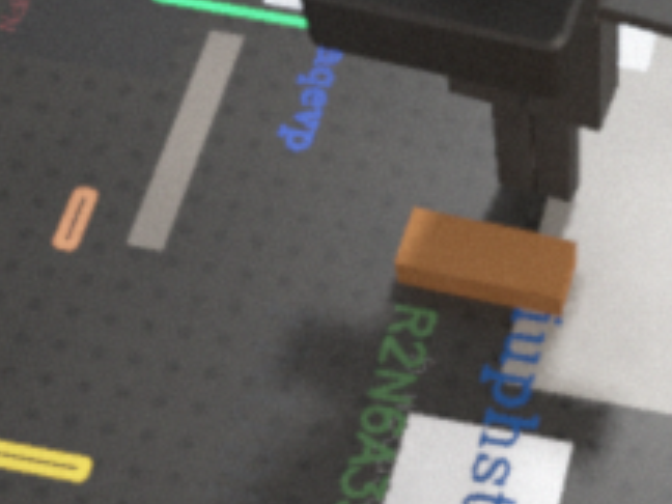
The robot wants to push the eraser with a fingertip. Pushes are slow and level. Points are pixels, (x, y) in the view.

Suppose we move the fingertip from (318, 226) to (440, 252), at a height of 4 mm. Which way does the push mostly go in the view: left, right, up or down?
right

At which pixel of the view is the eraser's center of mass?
(487, 261)

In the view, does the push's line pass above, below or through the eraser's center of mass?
Through it

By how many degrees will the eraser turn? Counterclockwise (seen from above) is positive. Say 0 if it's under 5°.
0
